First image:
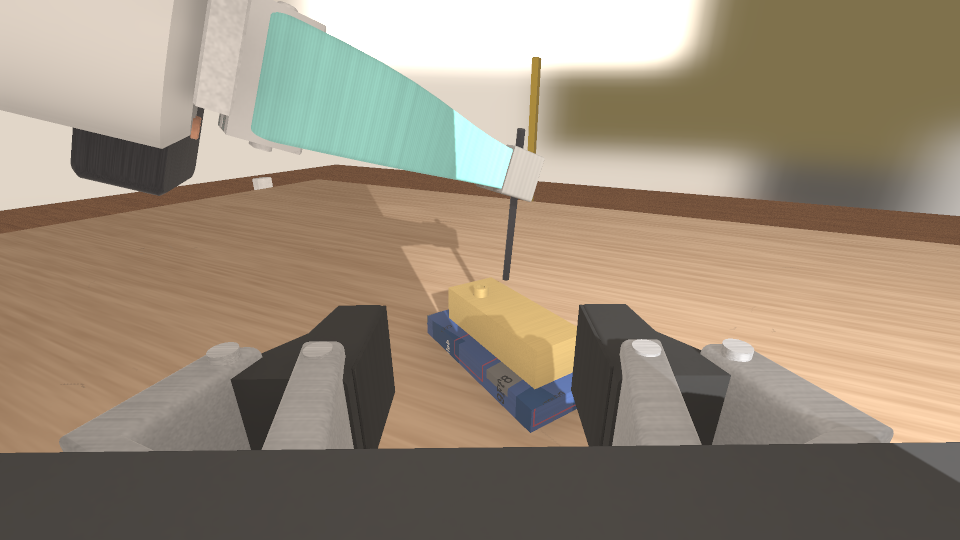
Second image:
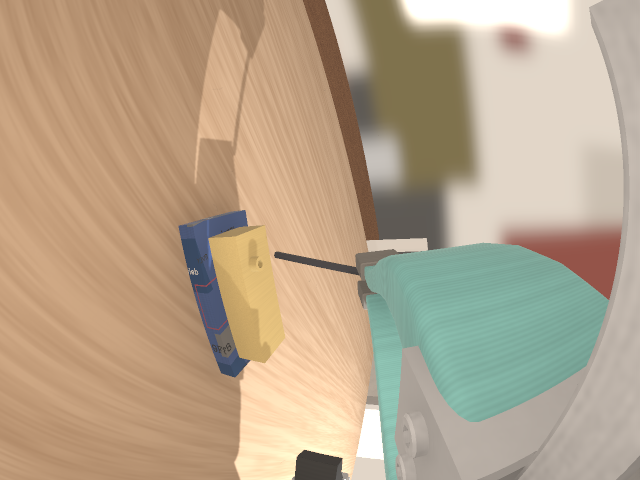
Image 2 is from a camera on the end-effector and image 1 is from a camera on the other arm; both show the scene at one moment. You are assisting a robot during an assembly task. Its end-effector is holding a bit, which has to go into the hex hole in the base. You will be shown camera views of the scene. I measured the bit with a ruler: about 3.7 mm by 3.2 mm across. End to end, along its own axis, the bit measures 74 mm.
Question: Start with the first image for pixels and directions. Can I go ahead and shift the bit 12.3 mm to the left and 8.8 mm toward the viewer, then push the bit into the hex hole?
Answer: Not yet. Tilt the bit's rear end 3° to the left and 11° away from the viewer, pivoting on its tip. Then make that move, and guide it straight in.
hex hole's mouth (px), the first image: (480, 286)
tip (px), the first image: (505, 279)
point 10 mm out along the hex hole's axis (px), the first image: (481, 267)
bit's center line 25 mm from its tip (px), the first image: (510, 235)
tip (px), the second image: (275, 254)
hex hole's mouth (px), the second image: (260, 264)
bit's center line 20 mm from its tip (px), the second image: (309, 261)
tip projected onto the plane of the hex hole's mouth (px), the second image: (274, 254)
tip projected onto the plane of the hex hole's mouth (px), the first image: (505, 280)
